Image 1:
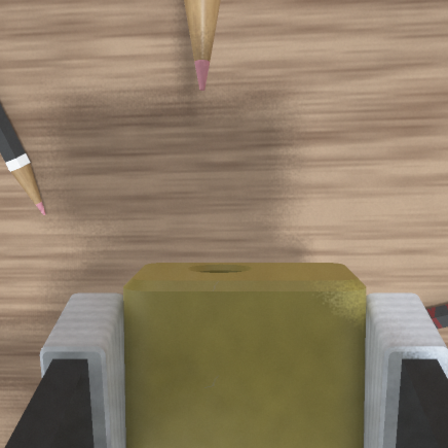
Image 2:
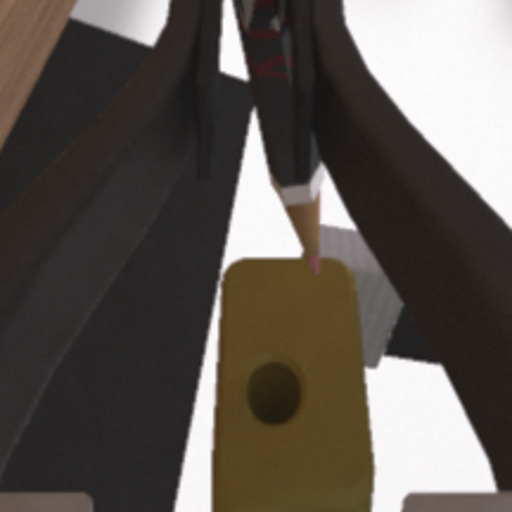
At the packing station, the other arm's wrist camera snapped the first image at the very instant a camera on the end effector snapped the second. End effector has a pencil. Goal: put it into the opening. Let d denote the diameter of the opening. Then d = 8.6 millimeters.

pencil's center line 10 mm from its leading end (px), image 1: (202, 24)
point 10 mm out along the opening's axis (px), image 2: (275, 341)
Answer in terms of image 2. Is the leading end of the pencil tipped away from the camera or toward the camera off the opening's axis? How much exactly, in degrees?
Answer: away, 1°
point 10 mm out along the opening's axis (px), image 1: (219, 205)
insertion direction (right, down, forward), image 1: [0.00, 0.99, 0.10]
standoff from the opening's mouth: 27.4 mm
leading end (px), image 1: (202, 89)
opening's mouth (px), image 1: (220, 268)
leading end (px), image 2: (316, 271)
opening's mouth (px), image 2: (273, 388)
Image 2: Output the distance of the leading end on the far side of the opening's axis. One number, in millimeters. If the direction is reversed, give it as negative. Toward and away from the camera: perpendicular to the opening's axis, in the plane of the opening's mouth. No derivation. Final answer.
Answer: -2.0
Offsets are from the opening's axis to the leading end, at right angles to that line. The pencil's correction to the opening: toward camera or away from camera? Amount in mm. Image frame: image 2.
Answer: Away from camera, 2.0 mm.
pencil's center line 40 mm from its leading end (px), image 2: (270, 43)
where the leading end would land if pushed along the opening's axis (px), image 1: (203, 273)
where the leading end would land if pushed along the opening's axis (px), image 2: (309, 406)
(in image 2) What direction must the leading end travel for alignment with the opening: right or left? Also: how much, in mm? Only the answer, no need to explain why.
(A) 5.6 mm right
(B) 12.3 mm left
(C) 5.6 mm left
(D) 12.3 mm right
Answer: C
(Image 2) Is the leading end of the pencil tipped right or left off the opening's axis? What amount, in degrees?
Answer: right, 10°
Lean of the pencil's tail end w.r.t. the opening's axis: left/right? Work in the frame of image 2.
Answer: left
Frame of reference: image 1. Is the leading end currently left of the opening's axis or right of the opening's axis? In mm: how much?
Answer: left, 2.6 mm
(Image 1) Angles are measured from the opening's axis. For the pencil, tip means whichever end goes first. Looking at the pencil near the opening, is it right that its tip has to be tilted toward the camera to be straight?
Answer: No
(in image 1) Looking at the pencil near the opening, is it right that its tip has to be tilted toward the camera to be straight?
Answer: No
